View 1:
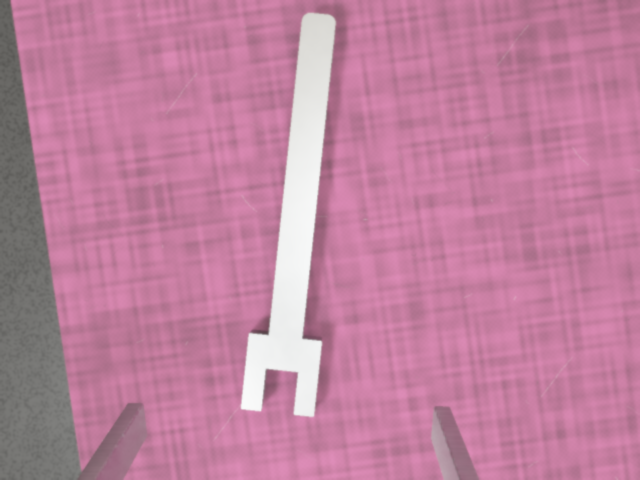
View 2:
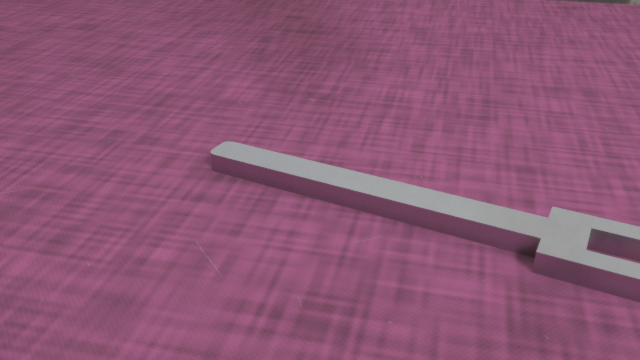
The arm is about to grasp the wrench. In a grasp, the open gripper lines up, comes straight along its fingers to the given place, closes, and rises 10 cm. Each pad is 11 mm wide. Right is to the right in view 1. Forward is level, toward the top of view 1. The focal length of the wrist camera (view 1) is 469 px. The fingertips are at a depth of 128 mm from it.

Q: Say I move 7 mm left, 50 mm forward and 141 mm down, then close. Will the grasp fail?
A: Yes.
